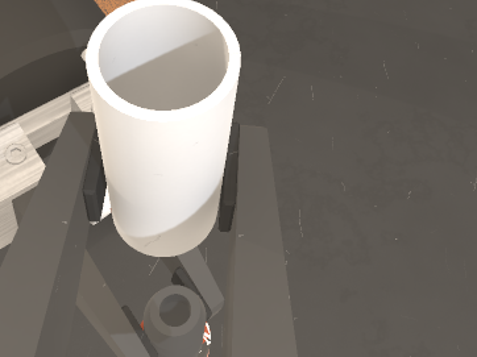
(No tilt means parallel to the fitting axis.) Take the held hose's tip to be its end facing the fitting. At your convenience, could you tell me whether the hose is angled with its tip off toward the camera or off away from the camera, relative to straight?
Away
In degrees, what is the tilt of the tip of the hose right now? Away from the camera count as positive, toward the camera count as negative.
+3.9°
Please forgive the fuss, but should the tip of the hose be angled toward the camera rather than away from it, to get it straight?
Yes
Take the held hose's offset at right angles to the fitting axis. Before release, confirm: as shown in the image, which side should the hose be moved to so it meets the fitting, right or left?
Right
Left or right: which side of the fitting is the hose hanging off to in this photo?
left
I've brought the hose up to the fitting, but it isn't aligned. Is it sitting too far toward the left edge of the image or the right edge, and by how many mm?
The left edge, 2.5 mm
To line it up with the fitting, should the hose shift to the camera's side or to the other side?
the camera's side
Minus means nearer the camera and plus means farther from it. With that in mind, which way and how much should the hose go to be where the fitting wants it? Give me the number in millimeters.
-0.6 mm
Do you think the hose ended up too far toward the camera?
No
